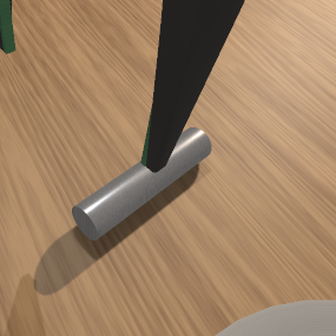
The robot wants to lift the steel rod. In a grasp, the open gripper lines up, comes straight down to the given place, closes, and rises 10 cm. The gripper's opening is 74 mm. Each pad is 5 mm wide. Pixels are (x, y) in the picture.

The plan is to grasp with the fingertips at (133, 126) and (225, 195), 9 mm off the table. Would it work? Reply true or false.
true
